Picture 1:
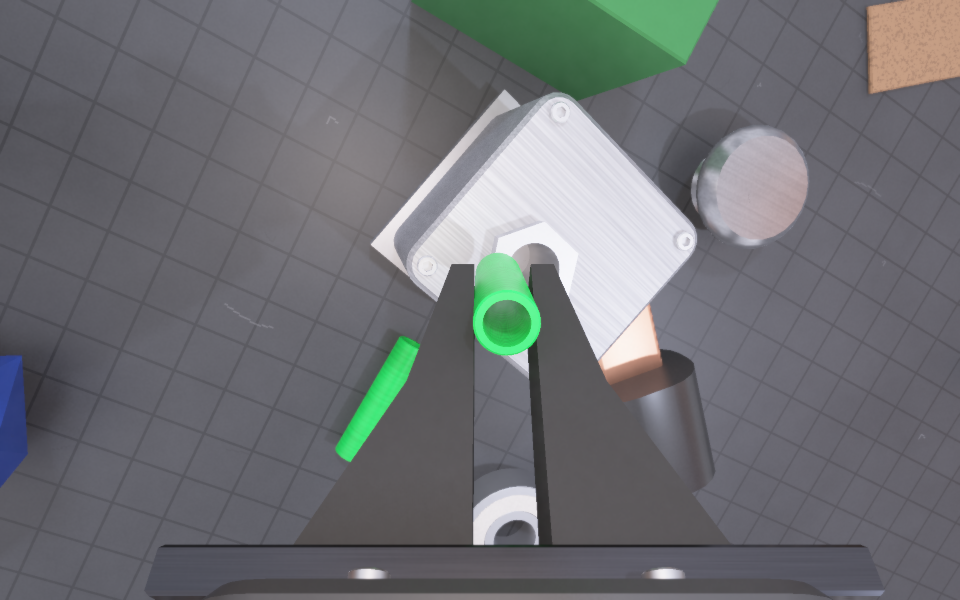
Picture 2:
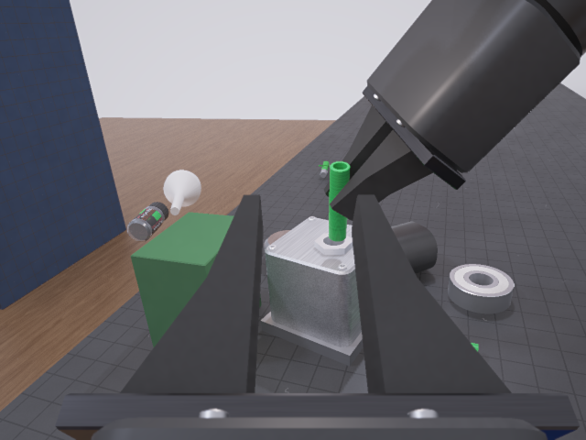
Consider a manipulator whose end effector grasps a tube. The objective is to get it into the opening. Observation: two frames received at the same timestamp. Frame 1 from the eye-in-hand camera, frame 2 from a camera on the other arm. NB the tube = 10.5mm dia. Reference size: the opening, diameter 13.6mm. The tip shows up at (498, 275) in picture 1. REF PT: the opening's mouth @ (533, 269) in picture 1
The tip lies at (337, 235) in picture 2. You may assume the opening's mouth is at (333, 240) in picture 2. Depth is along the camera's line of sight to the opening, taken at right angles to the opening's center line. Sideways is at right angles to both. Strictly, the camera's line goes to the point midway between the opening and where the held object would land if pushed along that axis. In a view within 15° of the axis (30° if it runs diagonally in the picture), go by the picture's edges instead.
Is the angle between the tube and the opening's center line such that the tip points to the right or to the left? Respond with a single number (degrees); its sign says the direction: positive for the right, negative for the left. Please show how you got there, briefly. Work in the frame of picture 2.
Tip at (337, 235)
30 mm back along its center line: (339, 192)
If it were straight, that would be at (336, 188)
The difference has a component of 2.2 px to the right
At about 1.82 px/mm, that's 2.2 / 1.82 = 1.2 mm
Its back end leans asin(1.2 / 30) = 2° that way, so its tip points to the left
So: -2
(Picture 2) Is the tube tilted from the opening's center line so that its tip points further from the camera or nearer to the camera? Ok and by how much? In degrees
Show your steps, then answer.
Tip at (337, 235)
30 mm back along its center line: (339, 192)
If it were straight, that would be at (336, 188)
The difference has a component of 3.8 px nearer to the camera
At about 0.65 px/mm, that's 3.8 / 0.65 = 5.8 mm
Its back end leans asin(5.8 / 30) = 11° that way, so its tip points further from the camera
So: Further, 11°
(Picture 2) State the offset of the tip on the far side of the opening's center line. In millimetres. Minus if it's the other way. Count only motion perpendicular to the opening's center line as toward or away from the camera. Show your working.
Picture 2: tip at (337, 235), opening at (333, 240)
Picture 1: tip at (498, 275), opening at (533, 269)
Let g be the gap along the axis, d the offset away from picture 2's camera, and s the offset to the right in picture 2
s ≈ 2.1 mm
In picture 2 it looks 2.6 mm out along the axis: 0.89 g + 0.46 d = 2.6
In picture 1 it looks -6.7 mm out along the axis: 0.33 g + 0.91 d + 0.25 s = -6.7
Solving: g = 8.6 mm, d = -11.1 mm
So: -11.1
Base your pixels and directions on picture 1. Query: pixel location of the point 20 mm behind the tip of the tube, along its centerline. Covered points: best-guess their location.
(501, 291)
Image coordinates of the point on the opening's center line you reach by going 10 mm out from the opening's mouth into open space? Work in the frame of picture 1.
(546, 276)
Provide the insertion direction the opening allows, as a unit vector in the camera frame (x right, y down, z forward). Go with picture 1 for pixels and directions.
[-0.20, -0.20, 0.96]
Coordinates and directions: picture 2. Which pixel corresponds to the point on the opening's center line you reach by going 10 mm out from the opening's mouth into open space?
(333, 226)
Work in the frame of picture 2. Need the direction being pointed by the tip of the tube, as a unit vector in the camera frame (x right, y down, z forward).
[0.03, 0.81, 0.59]
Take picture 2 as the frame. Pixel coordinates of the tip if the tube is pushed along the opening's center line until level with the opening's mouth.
(337, 249)
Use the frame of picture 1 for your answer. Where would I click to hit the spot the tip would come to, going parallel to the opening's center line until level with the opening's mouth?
(489, 269)
